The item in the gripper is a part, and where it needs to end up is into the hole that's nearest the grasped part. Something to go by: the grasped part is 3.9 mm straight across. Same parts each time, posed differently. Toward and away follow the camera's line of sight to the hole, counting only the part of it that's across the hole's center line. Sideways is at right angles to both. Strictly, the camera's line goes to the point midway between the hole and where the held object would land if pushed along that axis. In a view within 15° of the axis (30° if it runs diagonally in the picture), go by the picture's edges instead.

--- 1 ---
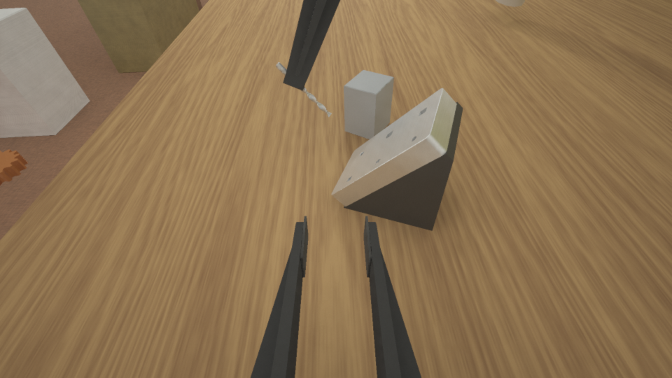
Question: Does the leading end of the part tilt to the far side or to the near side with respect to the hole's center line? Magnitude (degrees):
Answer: far side, 4 deg
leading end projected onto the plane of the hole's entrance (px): [365, 149]
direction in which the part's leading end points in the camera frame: [0.71, 0.62, 0.33]

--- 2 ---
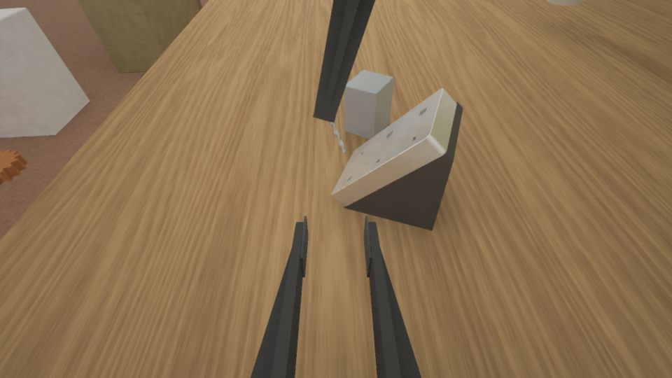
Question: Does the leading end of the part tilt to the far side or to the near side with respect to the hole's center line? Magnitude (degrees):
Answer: far side, 27 deg
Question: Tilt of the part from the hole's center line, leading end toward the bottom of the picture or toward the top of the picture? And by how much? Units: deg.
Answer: down, 19 deg
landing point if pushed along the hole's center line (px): [354, 161]
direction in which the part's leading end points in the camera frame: [0.34, 0.64, 0.69]

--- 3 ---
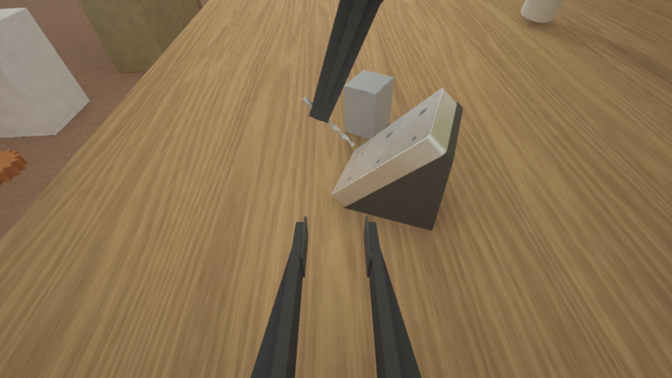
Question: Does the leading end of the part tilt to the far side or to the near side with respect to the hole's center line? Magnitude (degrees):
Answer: 0 deg
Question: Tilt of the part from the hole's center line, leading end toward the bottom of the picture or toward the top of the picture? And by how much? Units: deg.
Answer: 0 deg
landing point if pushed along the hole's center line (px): [361, 153]
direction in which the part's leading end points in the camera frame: [0.72, 0.63, 0.27]

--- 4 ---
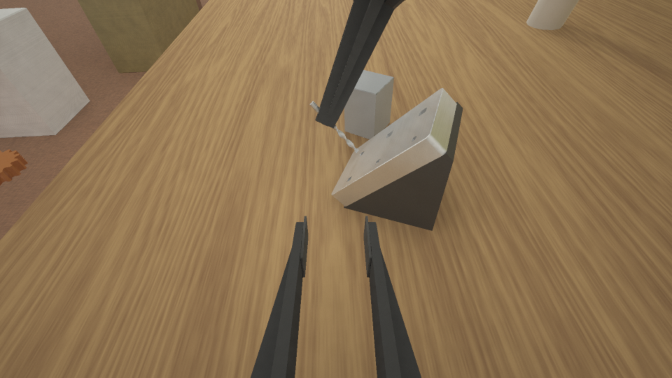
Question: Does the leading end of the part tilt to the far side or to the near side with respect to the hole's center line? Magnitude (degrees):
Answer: far side, 3 deg
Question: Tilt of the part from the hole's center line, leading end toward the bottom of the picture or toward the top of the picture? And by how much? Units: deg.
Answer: down, 3 deg
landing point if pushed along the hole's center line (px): [360, 154]
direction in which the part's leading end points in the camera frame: [0.68, 0.65, 0.33]

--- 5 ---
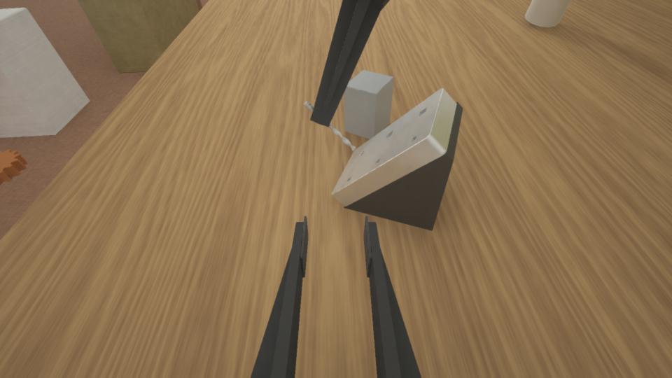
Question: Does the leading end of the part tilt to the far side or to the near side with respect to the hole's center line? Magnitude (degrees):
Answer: far side, 1 deg
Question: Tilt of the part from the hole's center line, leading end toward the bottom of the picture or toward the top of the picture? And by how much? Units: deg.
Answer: 0 deg
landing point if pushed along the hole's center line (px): [360, 154]
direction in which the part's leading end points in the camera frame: [0.72, 0.62, 0.30]

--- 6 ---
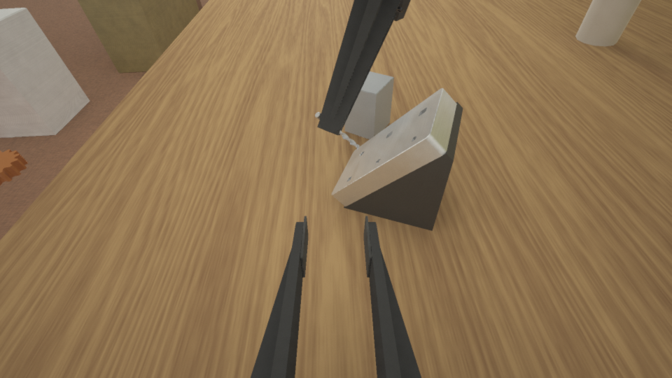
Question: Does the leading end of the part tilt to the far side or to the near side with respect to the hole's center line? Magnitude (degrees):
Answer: far side, 35 deg
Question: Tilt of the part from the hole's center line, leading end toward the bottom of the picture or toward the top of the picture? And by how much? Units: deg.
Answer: up, 3 deg
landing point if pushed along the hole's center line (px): [363, 152]
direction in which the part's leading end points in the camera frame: [0.57, 0.31, 0.76]

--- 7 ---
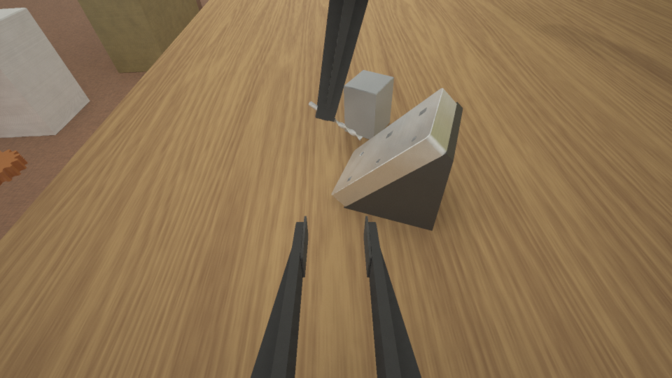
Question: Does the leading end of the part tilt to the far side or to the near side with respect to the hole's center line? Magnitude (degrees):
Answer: near side, 25 deg
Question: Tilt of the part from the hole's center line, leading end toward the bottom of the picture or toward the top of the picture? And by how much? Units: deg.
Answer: up, 9 deg
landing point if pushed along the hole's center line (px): [369, 146]
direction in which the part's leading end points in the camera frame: [0.79, 0.58, -0.18]

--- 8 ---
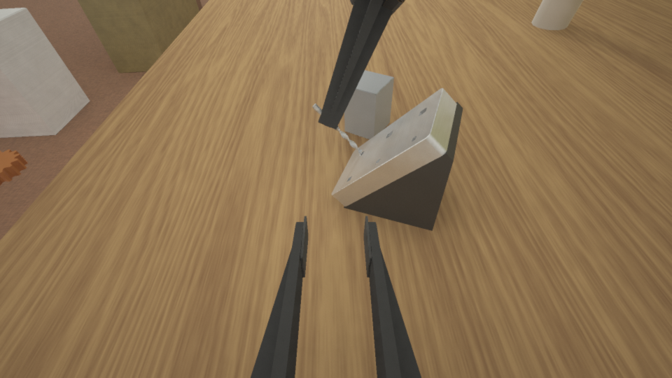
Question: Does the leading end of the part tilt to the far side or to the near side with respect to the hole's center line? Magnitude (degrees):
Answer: near side, 2 deg
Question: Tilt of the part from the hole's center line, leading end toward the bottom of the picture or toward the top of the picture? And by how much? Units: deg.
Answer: down, 1 deg
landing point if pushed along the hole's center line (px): [361, 153]
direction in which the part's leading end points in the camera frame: [0.71, 0.66, 0.24]
